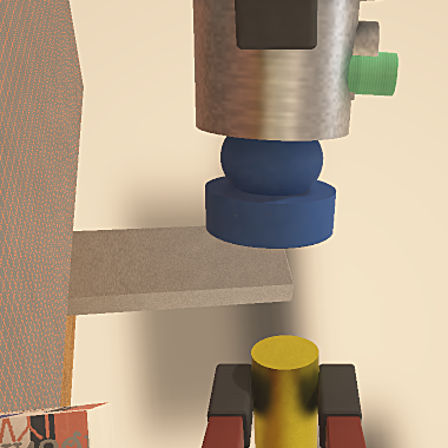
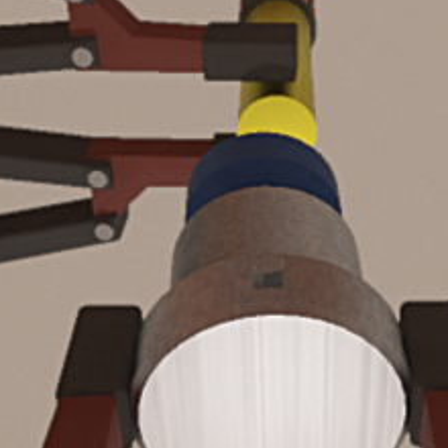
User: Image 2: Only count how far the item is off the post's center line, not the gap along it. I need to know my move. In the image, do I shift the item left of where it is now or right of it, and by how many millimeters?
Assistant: Right of it, 2.8 mm

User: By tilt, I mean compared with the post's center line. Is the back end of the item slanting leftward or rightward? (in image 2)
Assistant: It slants rightward.

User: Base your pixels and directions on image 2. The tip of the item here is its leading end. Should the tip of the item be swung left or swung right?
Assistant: It should be swung right.

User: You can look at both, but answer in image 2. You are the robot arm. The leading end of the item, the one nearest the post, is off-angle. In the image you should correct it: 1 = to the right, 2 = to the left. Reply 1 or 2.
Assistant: 1

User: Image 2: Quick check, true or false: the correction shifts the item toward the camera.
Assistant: False

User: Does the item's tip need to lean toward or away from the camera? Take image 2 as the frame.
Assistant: It needs to lean away from the camera.

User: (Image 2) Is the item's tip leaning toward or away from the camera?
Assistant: It's leaning toward the camera.

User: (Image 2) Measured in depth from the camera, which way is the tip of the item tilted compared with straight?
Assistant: Toward the camera
